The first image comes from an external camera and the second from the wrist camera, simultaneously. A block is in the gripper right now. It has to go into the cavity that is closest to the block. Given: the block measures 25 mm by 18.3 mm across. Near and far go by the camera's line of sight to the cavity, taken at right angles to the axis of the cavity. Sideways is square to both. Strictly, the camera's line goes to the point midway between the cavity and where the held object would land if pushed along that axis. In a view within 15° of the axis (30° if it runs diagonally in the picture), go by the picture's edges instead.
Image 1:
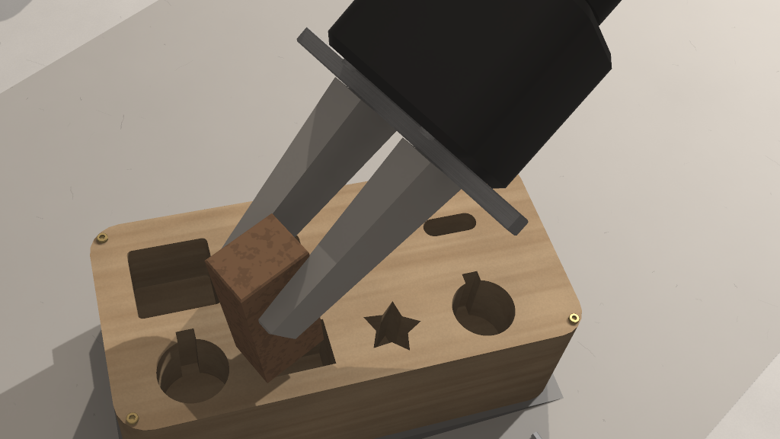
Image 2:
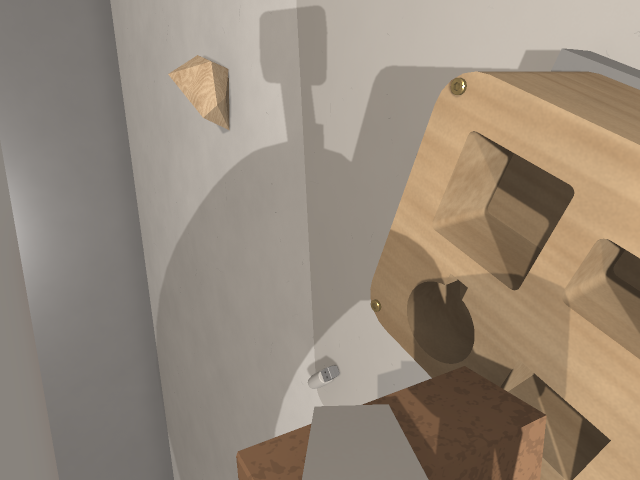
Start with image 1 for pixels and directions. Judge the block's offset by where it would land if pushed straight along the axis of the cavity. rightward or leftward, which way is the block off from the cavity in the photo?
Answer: leftward
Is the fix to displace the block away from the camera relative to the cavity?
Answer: Yes
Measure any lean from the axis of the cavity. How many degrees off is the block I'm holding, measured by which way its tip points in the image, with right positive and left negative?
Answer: 7°
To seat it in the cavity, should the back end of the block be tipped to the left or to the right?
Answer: right
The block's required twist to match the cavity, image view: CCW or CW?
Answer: CW
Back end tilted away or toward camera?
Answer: toward
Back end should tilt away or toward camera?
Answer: away
